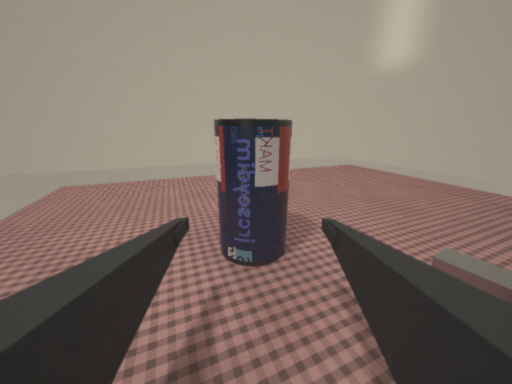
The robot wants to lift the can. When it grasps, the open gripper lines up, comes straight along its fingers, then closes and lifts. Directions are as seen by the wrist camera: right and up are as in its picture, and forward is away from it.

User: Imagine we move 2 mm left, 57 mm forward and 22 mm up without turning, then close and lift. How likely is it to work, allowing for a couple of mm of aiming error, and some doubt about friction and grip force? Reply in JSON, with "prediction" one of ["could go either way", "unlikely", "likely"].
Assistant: {"prediction": "could go either way"}
